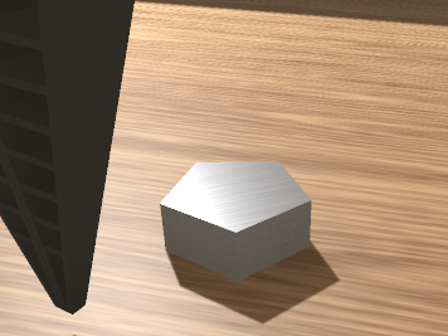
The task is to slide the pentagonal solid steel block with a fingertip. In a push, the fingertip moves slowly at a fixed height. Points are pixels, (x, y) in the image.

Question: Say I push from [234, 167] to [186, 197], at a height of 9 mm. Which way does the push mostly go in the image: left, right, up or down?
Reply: left

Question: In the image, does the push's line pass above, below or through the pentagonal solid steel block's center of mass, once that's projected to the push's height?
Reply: Above it

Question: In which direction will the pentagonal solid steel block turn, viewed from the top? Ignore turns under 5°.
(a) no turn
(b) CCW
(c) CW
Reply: b
